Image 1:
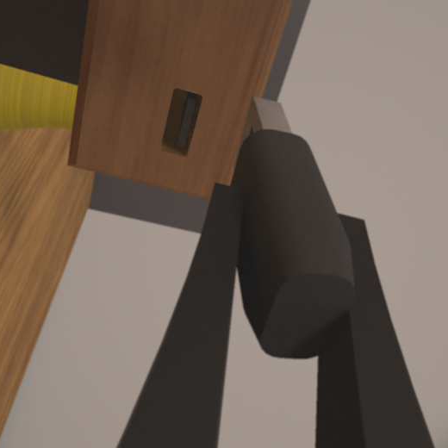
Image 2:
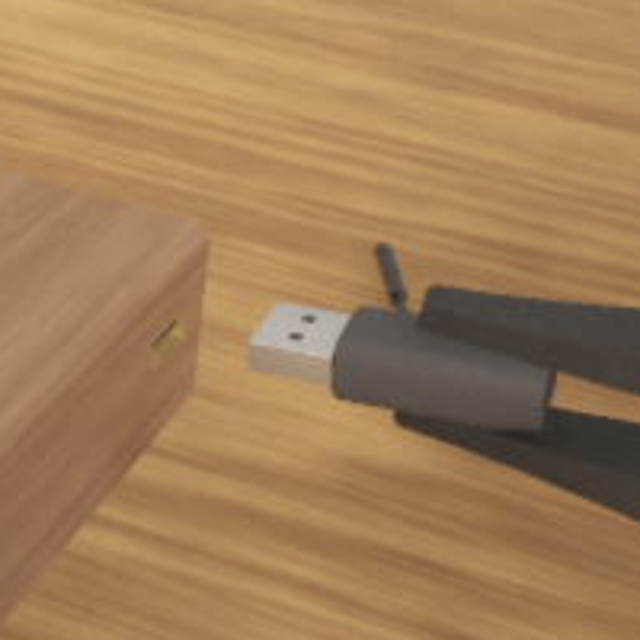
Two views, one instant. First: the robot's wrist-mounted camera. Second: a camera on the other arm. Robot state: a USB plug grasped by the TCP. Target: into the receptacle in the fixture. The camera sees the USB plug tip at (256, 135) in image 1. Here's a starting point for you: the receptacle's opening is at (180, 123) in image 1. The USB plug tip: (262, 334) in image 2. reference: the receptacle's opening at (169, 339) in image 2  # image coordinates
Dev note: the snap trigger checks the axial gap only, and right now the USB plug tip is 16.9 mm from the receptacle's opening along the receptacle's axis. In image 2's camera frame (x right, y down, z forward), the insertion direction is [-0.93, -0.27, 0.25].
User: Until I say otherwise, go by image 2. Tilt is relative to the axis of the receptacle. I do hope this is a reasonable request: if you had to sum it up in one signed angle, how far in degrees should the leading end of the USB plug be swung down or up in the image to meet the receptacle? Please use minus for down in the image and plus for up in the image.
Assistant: +5°

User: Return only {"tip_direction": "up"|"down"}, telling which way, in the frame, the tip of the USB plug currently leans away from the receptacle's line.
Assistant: {"tip_direction": "down"}

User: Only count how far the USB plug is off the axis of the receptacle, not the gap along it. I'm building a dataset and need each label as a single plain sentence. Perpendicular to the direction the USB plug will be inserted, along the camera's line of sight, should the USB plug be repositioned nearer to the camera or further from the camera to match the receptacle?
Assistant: It should be repositioned further from the camera.

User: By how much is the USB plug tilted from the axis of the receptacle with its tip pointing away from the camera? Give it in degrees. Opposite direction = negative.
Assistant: 3

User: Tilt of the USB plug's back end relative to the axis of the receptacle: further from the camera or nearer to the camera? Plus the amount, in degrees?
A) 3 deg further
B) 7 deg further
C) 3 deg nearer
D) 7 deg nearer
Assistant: C

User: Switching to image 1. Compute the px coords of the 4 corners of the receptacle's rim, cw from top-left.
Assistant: (174, 87), (203, 95), (187, 157), (159, 150)

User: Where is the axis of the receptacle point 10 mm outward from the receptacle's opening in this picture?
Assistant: (176, 149)

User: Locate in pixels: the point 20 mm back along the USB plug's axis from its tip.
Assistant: (276, 210)

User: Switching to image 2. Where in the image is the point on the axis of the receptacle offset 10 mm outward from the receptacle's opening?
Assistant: (232, 357)

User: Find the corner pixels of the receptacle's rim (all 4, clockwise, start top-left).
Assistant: (187, 307), (184, 336), (151, 373), (153, 343)

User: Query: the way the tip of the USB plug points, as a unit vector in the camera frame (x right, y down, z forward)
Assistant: [-0.93, -0.19, 0.31]

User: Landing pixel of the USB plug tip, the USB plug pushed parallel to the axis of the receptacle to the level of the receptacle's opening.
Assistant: (149, 303)

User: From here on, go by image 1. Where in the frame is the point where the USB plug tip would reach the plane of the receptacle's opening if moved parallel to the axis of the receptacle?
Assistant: (253, 92)

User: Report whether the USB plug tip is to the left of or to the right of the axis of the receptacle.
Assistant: right

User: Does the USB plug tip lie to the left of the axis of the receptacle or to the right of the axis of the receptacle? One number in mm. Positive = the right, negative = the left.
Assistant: 12.3

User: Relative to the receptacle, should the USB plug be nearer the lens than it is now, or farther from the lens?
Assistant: Farther

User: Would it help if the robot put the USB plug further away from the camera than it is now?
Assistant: Yes
